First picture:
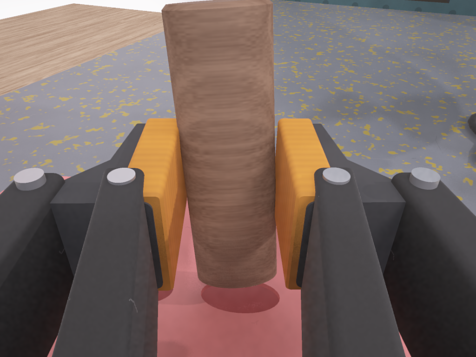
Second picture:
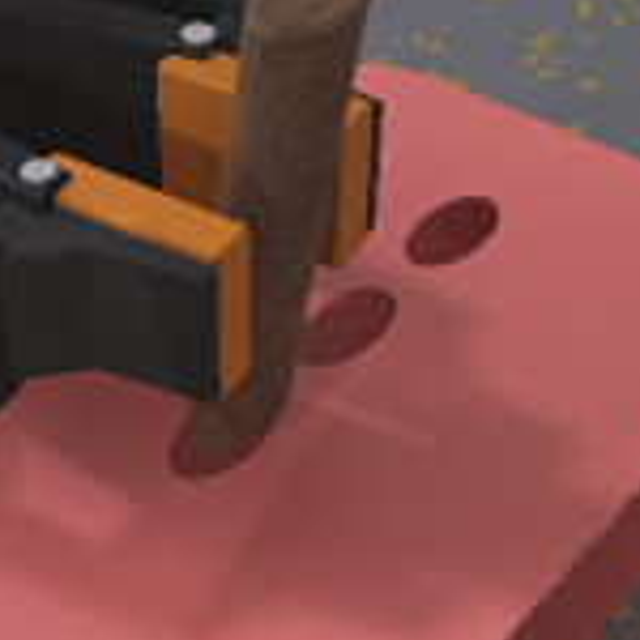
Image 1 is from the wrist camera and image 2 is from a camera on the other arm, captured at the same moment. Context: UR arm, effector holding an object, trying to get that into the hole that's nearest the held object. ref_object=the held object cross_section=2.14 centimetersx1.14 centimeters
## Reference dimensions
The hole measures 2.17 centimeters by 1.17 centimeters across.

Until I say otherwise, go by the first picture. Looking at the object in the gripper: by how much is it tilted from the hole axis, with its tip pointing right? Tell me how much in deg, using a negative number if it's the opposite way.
+4.0
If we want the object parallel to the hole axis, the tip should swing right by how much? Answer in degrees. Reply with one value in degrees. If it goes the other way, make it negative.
-4.0
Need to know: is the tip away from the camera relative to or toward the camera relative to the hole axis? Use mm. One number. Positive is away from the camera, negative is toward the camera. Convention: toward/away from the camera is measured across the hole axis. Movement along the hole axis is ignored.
+2
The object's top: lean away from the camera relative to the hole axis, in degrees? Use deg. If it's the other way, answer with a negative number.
+6.3
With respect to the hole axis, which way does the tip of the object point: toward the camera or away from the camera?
toward
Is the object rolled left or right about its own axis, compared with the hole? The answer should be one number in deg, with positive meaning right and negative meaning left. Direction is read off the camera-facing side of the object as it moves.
+6.1
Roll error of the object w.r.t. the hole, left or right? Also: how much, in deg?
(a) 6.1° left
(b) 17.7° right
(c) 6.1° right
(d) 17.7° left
c
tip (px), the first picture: [237, 275]
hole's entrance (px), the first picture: [240, 295]
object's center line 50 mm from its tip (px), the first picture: [223, 93]
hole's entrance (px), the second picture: [224, 433]
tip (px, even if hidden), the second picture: [239, 409]
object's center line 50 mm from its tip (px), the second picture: [289, 120]
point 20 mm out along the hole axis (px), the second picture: [222, 331]
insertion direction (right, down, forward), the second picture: [0.06, 0.68, 0.73]
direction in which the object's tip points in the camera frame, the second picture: [-0.07, 0.68, 0.73]
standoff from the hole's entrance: 5 mm
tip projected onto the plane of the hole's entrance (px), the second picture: [239, 435]
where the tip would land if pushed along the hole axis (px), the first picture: [237, 288]
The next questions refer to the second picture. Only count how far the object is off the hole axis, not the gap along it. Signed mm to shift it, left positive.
2 mm
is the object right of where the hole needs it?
yes
